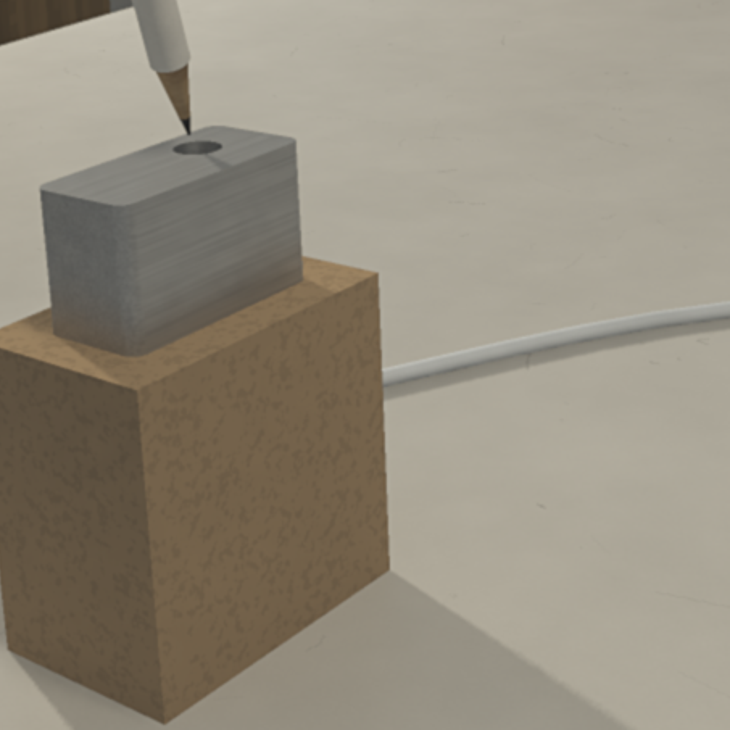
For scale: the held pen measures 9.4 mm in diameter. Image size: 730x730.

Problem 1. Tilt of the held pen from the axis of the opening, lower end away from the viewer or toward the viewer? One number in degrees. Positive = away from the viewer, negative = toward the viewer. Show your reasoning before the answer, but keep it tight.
If it were straight, the held pen would be seen about 75° from end-on
It's seen about 57° from end-on
Its top leans 75 - 57 = 18° toward the viewer, so its lower end points away from the viewer
=> 18
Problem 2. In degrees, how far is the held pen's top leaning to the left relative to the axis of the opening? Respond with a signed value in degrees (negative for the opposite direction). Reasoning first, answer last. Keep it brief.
Lower end at (189, 133)
30 mm back along its center line: (160, 22)
If it were straight, that would be at (180, 4)
The difference has a component of 21.0 px to the left
At about 4.53 px/mm, that's 21.0 / 4.53 = 4.6 mm
Its top leans asin(4.6 / 30) = 9° that way, so its lower end points to the right
=> 9
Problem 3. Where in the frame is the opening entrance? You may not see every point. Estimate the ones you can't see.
(197, 147)
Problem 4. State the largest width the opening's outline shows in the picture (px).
50 px
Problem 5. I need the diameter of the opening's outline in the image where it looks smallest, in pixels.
13 px
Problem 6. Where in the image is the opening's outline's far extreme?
(197, 141)
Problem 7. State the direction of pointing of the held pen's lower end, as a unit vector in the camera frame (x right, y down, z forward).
[0.21, 0.79, 0.57]
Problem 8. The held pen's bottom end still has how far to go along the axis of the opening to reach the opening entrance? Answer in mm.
3.2 mm
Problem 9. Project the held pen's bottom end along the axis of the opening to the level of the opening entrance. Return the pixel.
(190, 147)
